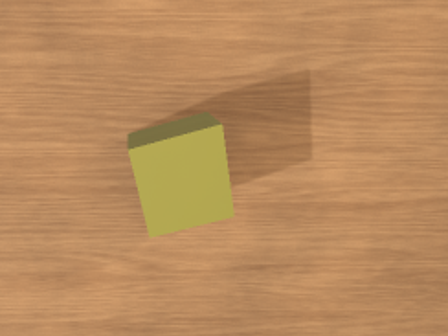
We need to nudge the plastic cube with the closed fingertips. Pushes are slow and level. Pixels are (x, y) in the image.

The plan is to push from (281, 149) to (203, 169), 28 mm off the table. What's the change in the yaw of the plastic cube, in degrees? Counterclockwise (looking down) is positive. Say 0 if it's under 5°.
0
